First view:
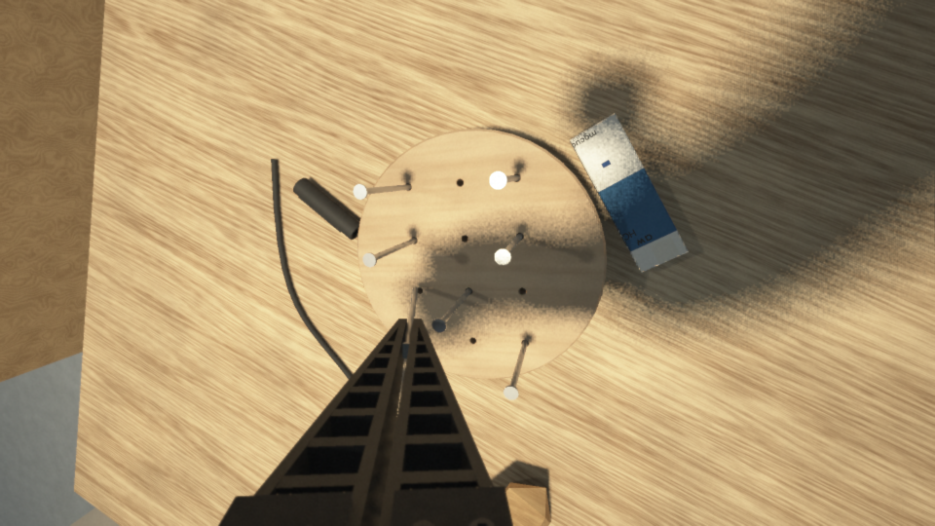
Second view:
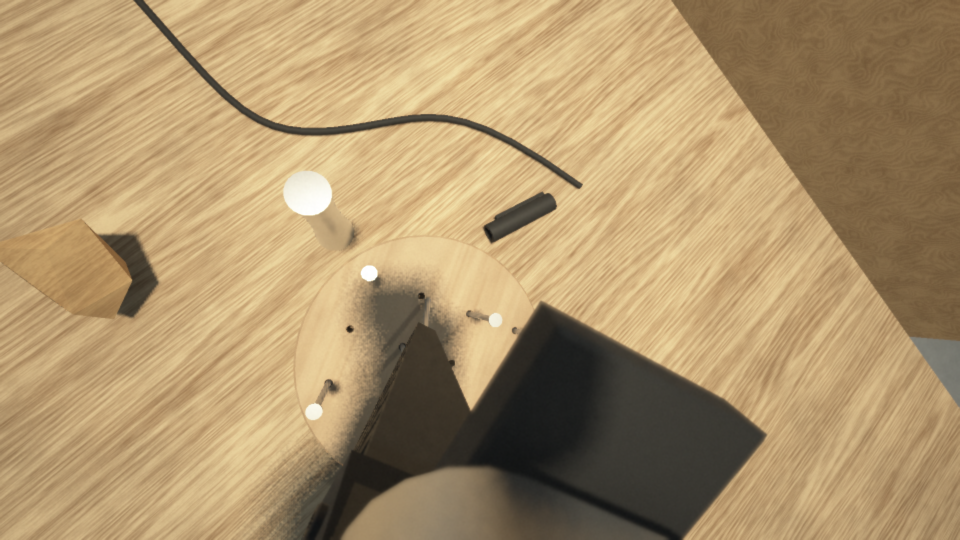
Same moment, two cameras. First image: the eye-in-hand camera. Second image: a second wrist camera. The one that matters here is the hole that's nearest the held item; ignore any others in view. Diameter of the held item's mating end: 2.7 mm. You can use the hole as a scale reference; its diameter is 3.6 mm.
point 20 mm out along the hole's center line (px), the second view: (426, 296)

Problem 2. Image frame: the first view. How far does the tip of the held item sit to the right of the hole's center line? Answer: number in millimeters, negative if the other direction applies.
-1
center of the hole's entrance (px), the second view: (421, 296)
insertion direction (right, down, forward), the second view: [-0.24, 0.06, 0.97]
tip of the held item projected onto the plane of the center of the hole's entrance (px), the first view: (418, 285)
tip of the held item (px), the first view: (415, 287)
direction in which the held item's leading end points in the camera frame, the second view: [-0.07, -0.25, 0.97]

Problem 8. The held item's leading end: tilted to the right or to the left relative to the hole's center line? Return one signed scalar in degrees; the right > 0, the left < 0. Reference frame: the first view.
-20

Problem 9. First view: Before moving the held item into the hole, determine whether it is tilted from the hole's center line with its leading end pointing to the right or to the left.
left
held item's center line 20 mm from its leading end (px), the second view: (426, 311)
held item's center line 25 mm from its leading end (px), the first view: (413, 304)
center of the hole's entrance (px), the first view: (419, 291)
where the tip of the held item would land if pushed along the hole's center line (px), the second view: (427, 297)
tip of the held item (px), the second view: (428, 297)

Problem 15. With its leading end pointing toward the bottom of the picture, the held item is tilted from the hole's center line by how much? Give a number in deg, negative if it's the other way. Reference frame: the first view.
-1

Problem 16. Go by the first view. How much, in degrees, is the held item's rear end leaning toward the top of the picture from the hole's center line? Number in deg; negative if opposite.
-1

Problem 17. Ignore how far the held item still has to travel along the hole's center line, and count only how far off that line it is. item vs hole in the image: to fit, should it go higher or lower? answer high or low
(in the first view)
low
